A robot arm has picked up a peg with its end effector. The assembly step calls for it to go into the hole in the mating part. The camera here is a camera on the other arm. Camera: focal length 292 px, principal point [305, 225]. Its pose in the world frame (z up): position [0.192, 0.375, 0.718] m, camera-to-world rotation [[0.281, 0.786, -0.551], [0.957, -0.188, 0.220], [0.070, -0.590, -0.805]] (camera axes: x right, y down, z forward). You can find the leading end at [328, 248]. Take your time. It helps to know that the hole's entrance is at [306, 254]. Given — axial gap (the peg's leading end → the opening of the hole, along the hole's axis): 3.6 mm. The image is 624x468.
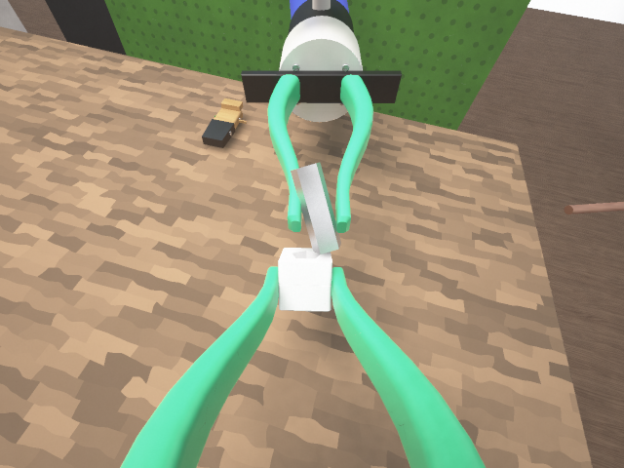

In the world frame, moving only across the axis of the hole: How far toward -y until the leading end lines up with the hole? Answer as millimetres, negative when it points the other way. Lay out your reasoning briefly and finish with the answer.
Move to the right ≈ -10.8 mm, along [0.32, 0.94, 0.09]
Move away from the viewer ≈ 0.0 mm, along [-0.68, 0.29, -0.68]
y: -10.8 × 0.94 + 0.0 × 0.29 = -10.2 mm
Answer: 10.2
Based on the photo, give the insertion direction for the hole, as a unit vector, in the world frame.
[0.66, -0.15, -0.73]
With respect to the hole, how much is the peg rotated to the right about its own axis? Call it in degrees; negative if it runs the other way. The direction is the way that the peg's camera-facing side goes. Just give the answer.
5
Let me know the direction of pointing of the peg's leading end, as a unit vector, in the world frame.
[0.71, 0.12, -0.69]
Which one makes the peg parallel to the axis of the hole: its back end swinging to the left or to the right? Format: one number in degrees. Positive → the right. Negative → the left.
16
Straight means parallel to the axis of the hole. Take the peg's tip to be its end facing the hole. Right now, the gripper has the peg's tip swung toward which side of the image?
Right
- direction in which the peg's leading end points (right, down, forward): [0.27, 0.94, 0.19]
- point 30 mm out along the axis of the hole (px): [306, 194]
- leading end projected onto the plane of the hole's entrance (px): [327, 255]
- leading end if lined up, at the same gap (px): [306, 247]
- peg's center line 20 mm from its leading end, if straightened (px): [329, 208]
